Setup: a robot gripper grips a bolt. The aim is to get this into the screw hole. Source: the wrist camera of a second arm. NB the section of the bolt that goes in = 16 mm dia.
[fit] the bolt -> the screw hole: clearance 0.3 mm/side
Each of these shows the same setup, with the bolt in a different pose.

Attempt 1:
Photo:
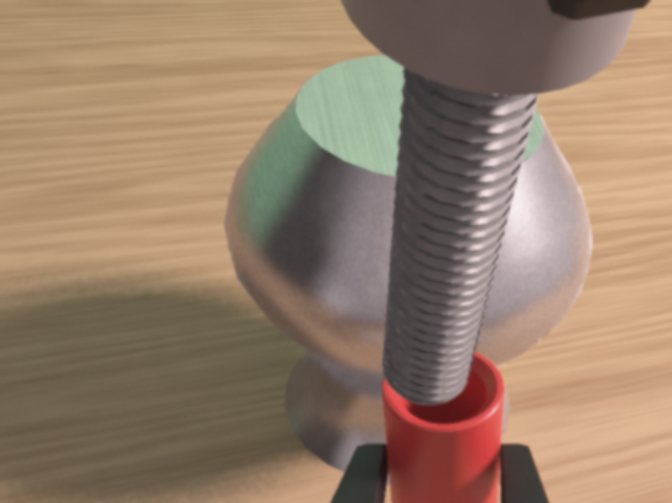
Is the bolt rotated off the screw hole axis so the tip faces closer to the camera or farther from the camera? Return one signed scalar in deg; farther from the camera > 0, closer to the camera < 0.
+15
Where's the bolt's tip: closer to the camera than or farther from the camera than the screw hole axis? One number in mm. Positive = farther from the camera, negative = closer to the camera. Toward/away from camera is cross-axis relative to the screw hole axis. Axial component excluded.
-4.3
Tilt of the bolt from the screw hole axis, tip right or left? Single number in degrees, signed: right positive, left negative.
-6
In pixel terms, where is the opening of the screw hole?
(443, 385)
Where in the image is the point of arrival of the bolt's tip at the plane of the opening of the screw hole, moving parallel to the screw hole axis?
(426, 401)

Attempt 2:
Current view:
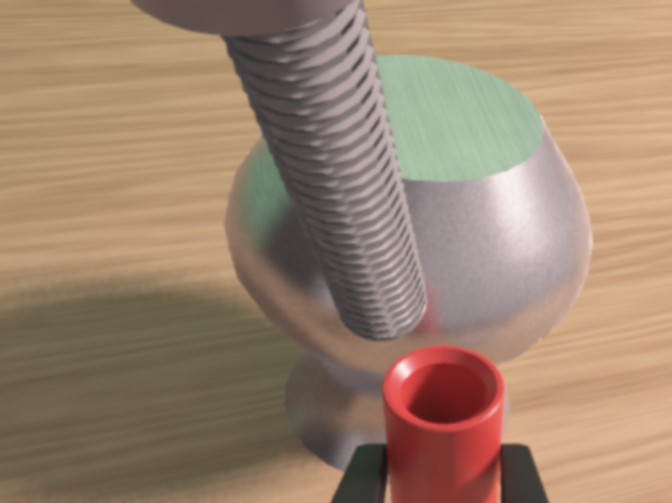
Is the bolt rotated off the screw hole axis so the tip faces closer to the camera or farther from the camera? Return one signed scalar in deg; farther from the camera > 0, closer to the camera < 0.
+21
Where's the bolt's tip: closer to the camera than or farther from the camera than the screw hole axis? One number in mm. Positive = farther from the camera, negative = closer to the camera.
+3.2
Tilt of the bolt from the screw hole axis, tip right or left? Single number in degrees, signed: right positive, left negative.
+6
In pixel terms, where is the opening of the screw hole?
(443, 385)
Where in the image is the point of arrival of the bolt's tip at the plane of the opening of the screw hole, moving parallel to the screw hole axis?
(388, 375)

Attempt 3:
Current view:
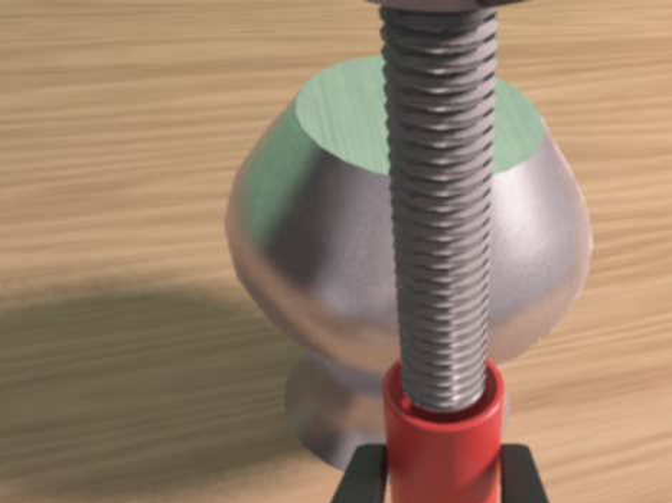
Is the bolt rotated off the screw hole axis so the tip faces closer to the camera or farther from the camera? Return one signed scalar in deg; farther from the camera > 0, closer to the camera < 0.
0
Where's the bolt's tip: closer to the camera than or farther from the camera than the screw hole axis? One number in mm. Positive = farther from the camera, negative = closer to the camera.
0.0
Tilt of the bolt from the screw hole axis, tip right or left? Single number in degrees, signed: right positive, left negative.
0
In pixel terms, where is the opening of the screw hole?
(443, 385)
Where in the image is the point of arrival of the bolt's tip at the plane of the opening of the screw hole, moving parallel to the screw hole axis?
(443, 385)
